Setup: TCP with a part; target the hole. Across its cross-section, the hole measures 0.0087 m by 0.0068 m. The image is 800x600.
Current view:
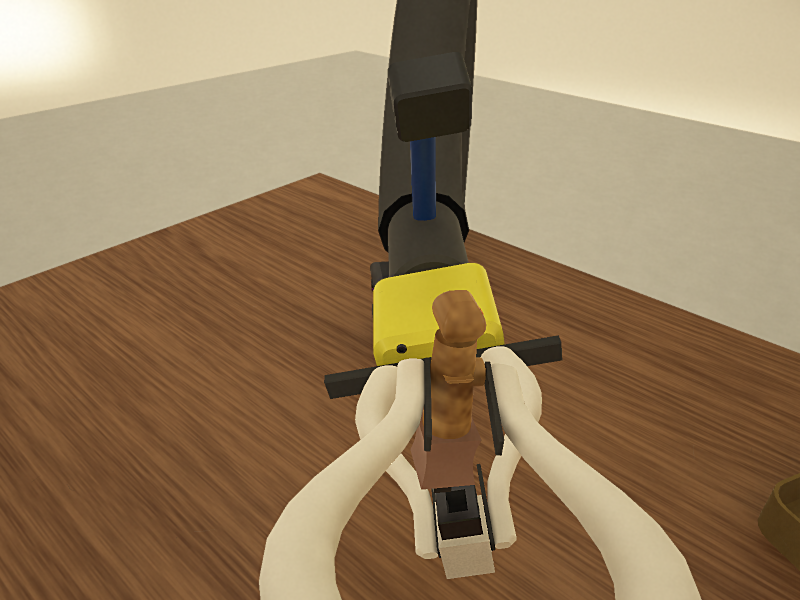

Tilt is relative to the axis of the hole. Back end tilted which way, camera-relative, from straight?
Away from the camera.
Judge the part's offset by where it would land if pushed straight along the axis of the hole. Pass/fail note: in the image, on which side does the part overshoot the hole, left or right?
Left
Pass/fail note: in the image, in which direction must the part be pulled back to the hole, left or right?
Right
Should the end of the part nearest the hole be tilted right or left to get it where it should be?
right
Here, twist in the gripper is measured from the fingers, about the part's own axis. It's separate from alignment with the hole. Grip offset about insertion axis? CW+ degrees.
-11.5°
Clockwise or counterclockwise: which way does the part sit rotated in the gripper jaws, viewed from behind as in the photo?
Counterclockwise
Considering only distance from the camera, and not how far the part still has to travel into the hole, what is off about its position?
It is too close to the camera
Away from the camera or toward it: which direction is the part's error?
Toward the camera.
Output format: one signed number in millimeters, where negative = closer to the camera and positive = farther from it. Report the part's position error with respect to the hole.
-0.9
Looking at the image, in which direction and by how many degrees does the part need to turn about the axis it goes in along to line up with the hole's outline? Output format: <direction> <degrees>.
clockwise 8.7
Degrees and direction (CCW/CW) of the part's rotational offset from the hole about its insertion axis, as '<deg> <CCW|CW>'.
8.7 CCW
